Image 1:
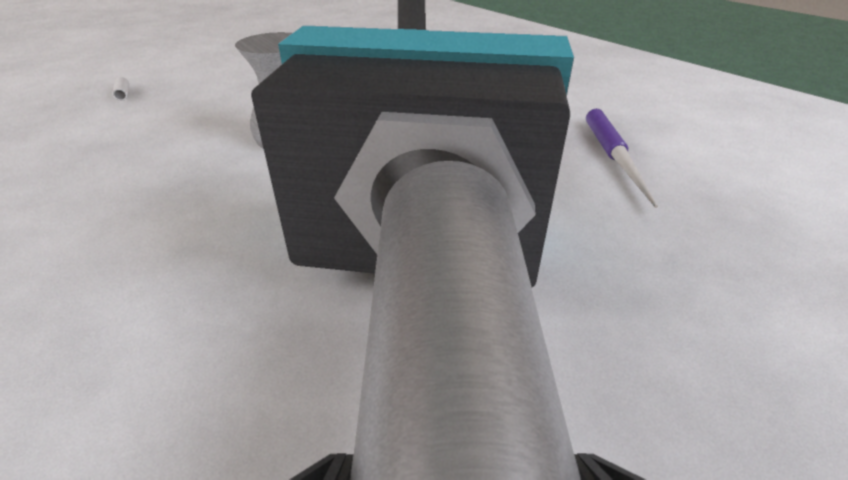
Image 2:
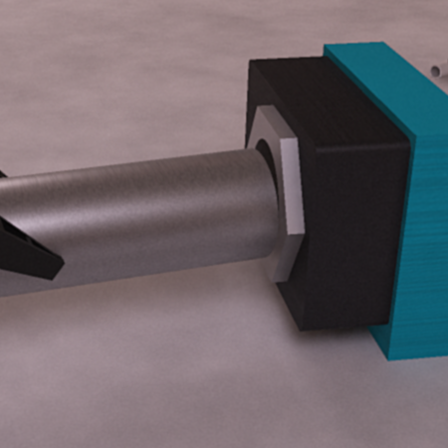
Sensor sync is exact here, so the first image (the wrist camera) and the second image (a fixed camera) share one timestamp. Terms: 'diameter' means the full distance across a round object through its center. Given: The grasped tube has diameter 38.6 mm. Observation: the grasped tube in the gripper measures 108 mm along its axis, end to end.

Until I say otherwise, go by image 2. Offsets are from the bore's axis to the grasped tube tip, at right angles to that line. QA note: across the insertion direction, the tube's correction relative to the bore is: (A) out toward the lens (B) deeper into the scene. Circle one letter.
B

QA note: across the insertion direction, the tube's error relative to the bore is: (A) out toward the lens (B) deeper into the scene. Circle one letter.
A

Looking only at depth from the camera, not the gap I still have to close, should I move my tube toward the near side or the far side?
Toward the far side.

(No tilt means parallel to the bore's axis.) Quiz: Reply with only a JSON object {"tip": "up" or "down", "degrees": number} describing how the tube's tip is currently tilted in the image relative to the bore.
{"tip": "up", "degrees": 4}

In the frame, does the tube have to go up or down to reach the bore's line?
It has to go up in the frame.

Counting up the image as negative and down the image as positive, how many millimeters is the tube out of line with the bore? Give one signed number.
+3.0 mm

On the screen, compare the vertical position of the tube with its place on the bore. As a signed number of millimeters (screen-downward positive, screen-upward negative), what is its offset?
+3.0 mm

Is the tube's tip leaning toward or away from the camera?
It's leaning away from the camera.

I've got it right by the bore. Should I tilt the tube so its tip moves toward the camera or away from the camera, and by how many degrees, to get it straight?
Tip toward the camera, 7°
